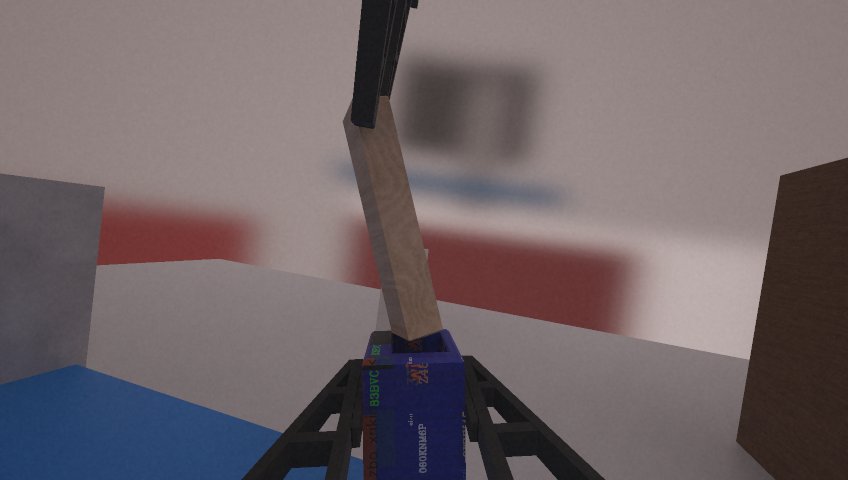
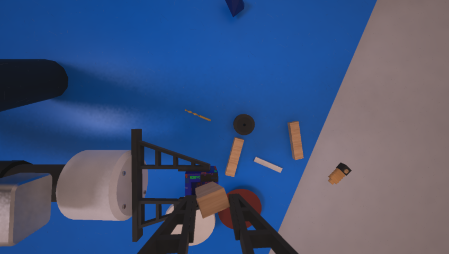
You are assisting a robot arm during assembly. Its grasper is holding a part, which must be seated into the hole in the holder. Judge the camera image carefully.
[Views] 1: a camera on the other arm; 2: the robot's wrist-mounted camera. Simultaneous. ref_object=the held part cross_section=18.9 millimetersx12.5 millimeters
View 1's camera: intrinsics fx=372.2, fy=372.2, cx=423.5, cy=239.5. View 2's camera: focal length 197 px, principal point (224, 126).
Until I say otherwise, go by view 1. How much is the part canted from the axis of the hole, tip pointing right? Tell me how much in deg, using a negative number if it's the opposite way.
12
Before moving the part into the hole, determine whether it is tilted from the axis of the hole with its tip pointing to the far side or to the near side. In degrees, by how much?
2° to the near side
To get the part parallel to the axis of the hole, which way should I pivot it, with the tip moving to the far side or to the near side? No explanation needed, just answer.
far side
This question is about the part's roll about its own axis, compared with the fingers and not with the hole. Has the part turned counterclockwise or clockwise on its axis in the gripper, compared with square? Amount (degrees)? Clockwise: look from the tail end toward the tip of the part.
19° counterclockwise
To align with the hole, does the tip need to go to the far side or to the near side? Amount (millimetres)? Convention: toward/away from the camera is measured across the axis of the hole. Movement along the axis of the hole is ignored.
3 mm to the near side
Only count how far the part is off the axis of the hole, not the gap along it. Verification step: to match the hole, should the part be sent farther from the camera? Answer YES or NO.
NO
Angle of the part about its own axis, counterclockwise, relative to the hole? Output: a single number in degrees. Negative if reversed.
19
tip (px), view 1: (416, 332)
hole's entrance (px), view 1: (418, 341)
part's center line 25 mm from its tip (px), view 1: (400, 263)
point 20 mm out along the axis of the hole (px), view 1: (417, 282)
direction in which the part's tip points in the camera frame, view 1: [0.23, 0.97, 0.00]
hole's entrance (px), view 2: (203, 190)
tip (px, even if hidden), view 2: (205, 190)
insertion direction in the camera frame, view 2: [-0.12, 0.00, 0.99]
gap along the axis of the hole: 2 mm
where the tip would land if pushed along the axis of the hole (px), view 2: (205, 189)
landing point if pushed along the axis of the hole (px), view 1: (416, 338)
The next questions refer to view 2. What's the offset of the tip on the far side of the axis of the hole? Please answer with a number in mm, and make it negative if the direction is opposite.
0
